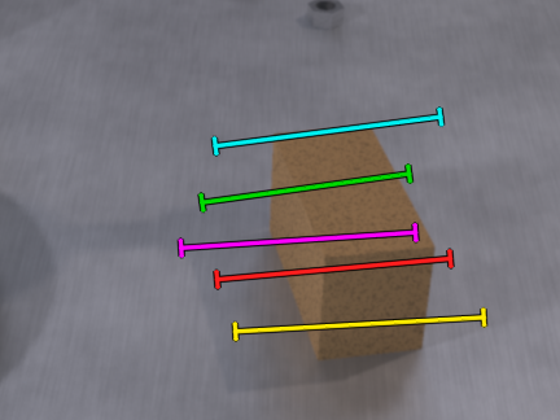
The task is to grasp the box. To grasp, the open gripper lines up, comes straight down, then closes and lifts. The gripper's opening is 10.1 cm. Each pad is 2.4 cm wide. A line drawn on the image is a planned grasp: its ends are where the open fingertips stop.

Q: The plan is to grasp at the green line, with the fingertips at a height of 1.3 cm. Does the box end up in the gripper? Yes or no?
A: No
